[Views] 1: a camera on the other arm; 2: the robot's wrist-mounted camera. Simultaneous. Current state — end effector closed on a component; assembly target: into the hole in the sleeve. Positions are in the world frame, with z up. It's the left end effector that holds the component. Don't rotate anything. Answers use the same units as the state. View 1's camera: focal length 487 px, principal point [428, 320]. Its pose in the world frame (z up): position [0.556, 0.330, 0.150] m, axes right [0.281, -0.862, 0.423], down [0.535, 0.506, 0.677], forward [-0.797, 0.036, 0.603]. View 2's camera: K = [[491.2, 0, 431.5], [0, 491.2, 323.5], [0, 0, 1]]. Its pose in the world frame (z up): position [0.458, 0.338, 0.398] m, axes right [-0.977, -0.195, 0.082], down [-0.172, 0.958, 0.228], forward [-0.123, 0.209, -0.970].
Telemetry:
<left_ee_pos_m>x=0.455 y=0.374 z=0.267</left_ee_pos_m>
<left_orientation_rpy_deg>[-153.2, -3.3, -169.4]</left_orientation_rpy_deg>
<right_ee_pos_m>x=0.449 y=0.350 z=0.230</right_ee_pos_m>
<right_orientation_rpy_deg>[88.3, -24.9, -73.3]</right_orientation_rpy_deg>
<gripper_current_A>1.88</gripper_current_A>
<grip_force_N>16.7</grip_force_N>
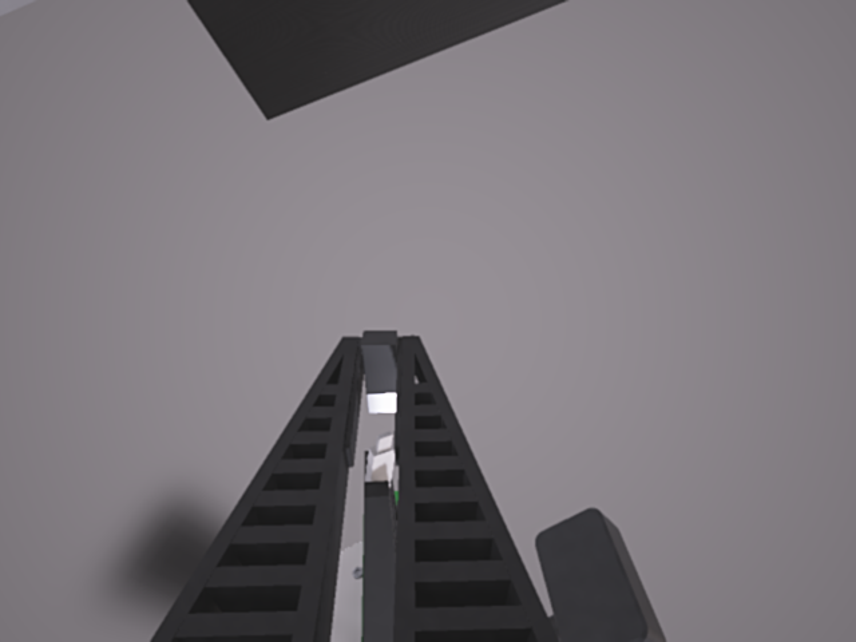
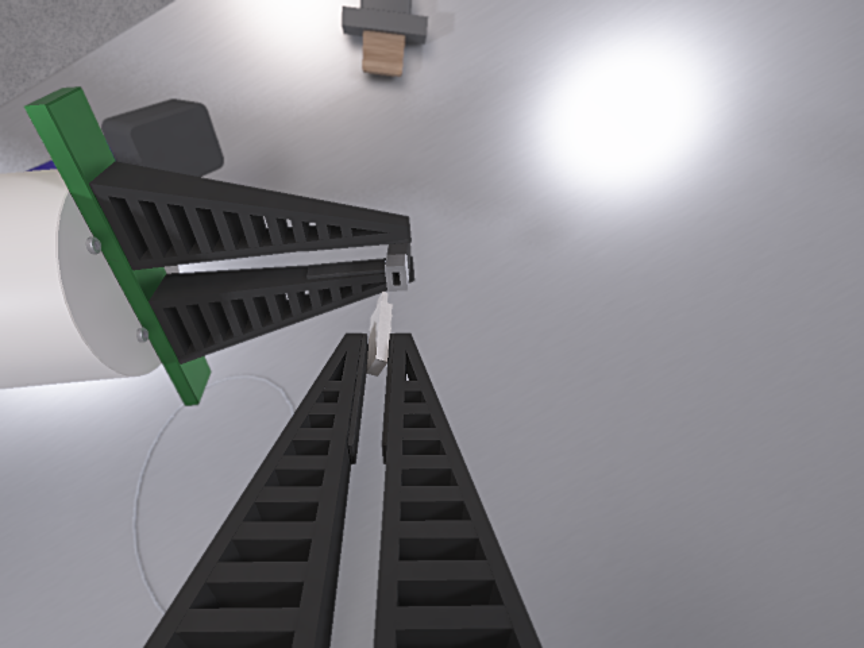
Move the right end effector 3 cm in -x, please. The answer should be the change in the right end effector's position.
x=-0.030 y=0.000 z=0.000

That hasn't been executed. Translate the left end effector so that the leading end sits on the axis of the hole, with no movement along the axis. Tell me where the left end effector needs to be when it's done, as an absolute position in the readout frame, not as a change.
x=0.452 y=0.373 z=0.267

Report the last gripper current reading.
1.88 A
